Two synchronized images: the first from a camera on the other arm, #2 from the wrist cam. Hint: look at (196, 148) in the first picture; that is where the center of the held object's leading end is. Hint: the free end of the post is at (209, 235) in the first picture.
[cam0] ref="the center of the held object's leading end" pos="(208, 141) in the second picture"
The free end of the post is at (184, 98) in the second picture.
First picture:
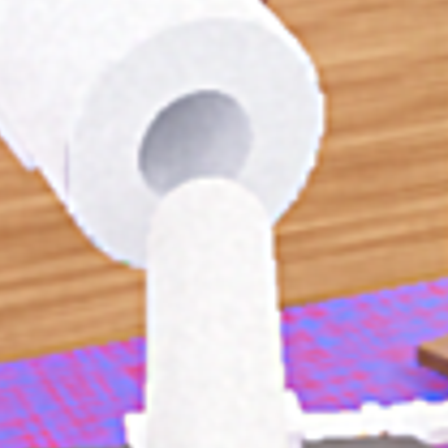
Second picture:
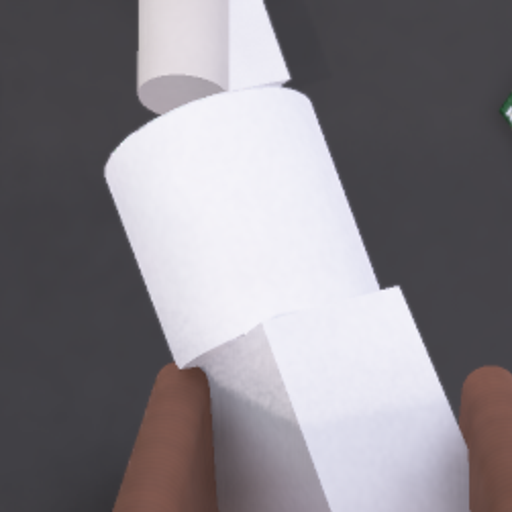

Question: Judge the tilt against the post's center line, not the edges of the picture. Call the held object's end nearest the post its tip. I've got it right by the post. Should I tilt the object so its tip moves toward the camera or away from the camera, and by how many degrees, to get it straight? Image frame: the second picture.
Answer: Tip away from the camera, 4°
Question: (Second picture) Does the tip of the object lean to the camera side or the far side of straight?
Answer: It leans to the camera side, by 4°.
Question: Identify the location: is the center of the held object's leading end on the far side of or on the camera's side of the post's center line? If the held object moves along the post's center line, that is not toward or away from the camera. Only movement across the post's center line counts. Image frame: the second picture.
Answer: Camera's side
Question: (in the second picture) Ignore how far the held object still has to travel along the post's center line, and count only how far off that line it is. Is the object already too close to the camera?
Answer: Yes
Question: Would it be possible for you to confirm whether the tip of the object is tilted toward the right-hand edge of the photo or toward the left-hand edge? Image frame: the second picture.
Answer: It is tilted toward the left-hand edge.
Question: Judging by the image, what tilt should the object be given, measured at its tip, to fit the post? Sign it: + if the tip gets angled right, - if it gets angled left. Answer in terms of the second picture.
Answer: 21°
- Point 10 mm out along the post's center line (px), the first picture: (207, 170)
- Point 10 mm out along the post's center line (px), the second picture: (183, 204)
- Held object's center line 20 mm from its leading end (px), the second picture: (289, 356)
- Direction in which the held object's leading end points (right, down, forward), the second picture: [-0.35, -0.94, -0.03]
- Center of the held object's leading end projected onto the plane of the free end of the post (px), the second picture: (208, 81)
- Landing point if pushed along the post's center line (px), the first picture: (196, 183)
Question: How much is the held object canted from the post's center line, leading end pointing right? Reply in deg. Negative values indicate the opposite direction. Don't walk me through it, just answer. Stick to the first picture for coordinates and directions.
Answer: 20
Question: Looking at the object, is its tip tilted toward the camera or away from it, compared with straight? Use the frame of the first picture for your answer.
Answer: away
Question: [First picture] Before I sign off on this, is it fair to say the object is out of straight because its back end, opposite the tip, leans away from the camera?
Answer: No
